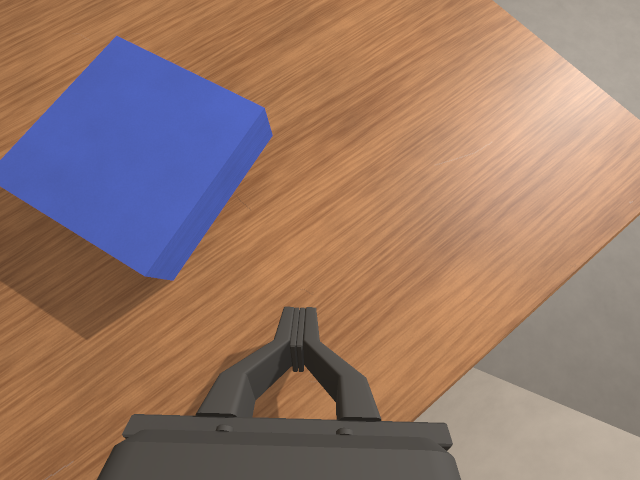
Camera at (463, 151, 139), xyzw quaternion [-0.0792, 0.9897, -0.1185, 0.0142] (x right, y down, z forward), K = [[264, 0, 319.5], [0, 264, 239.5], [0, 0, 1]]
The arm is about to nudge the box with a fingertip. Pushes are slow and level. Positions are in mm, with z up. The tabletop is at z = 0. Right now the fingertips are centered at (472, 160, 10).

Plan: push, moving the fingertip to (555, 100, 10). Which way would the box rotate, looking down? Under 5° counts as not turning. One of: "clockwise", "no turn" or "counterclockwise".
no turn
